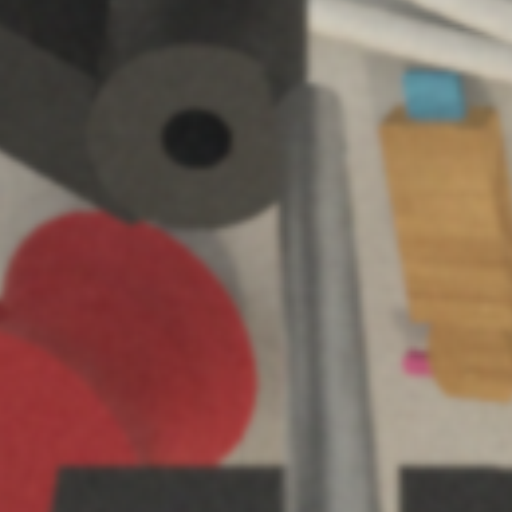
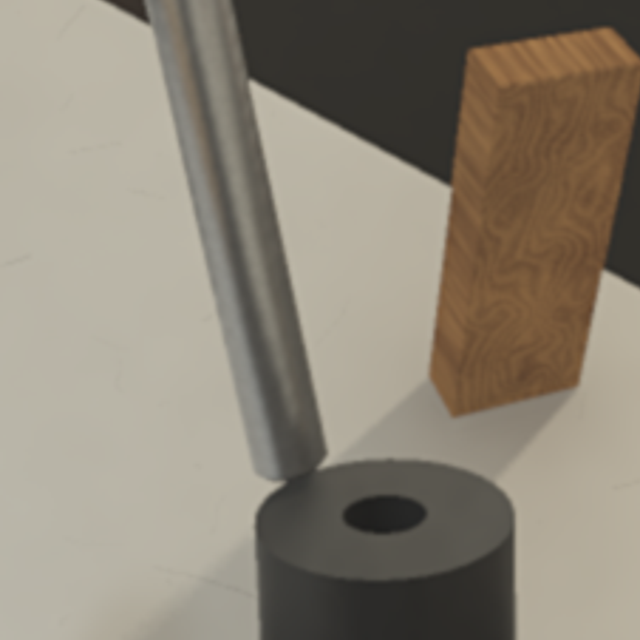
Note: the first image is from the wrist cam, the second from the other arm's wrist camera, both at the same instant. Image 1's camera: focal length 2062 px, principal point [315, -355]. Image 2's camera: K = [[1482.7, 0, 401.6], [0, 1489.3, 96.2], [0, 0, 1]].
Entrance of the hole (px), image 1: [196, 139]
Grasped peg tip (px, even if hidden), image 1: [310, 113]
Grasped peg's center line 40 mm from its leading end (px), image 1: [327, 416]
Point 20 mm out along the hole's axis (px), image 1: [177, 313]
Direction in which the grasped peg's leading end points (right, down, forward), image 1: [-0.03, -0.21, 0.98]
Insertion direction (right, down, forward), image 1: [0.01, -0.36, 0.93]
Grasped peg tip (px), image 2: [291, 466]
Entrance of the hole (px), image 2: [384, 514]
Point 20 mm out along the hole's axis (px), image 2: [375, 211]
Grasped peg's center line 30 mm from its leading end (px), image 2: [197, 41]
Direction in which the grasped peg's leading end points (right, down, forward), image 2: [0.18, 0.96, 0.22]
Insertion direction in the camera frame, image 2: [0.02, 0.98, 0.18]
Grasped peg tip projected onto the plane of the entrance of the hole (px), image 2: [292, 473]
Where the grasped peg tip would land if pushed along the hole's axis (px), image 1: [310, 109]

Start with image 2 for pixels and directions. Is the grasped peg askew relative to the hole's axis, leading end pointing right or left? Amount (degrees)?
Right, 9 degrees

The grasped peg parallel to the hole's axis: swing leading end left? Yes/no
Yes

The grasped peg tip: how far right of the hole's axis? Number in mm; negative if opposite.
-6

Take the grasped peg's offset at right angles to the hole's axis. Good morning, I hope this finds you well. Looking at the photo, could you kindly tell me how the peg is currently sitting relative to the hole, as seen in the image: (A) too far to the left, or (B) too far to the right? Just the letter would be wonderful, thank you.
A

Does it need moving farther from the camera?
No.

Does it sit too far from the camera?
Yes.
